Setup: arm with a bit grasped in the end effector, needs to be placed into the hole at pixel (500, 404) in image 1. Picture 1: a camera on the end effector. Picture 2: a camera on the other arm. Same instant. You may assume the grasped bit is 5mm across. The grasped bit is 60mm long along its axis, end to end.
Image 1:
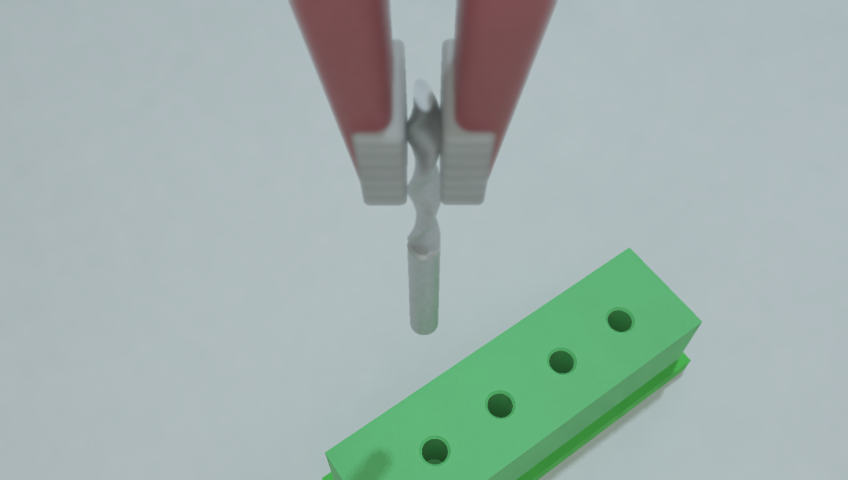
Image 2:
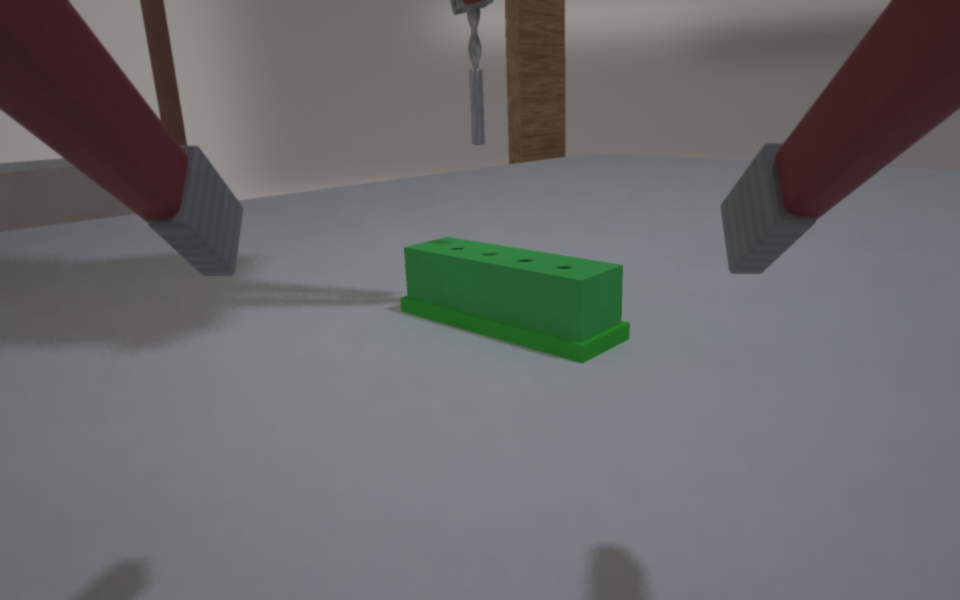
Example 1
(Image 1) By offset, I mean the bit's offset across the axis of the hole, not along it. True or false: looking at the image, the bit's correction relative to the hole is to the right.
True
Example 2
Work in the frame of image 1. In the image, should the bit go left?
No
